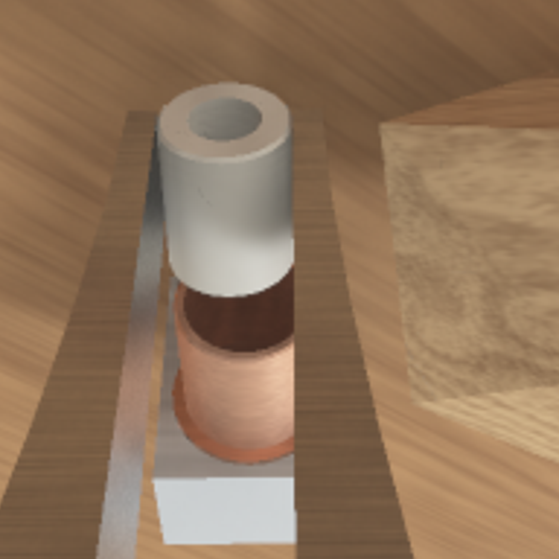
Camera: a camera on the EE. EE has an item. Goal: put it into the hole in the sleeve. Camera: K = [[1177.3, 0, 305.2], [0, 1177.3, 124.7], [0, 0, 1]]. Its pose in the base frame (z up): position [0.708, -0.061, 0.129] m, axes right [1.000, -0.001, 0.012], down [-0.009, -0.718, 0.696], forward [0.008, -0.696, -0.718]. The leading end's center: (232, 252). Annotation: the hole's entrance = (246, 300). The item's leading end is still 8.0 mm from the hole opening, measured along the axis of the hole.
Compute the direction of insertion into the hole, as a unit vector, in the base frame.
[0.00, -1.00, 0.00]

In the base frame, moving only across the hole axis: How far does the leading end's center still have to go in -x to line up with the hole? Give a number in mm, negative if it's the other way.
-1.7

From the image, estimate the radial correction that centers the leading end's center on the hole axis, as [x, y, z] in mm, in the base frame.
[1.7, 0.0, 2.4]

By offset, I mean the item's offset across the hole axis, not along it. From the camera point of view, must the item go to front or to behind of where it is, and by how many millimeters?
To front, 2.5 mm

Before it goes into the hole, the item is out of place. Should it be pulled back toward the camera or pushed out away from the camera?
Pulled back

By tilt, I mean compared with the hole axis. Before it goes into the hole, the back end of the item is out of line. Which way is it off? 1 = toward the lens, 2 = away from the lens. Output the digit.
2

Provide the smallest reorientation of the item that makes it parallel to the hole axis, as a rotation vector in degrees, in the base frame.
[8, 0, 0]

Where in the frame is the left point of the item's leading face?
(169, 256)

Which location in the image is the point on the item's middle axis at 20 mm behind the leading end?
(225, 139)

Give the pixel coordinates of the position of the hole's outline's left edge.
(183, 304)

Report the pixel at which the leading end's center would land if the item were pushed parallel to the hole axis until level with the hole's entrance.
(234, 287)

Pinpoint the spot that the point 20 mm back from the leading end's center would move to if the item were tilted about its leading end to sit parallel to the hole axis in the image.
(225, 153)

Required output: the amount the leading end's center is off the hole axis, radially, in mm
3.0 mm
